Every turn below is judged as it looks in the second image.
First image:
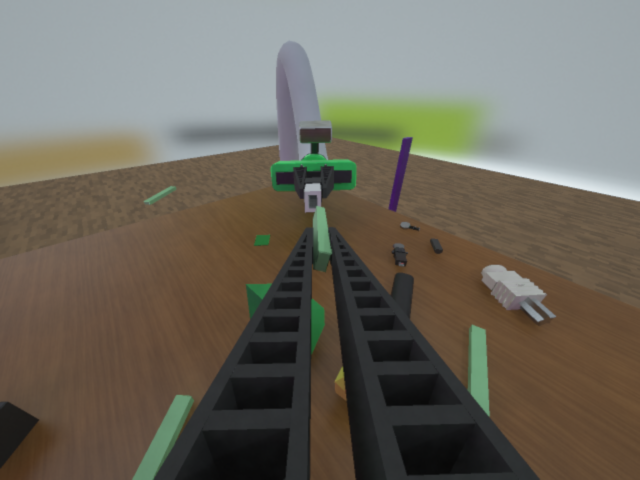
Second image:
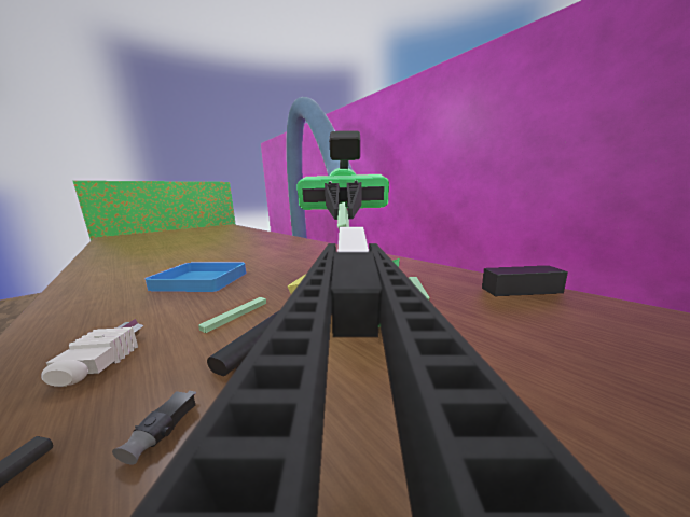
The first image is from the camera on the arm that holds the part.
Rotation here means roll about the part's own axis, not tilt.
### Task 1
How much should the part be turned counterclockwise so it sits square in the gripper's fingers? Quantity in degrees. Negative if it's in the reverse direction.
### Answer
-14.6
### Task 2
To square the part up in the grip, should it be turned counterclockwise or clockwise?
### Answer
Clockwise
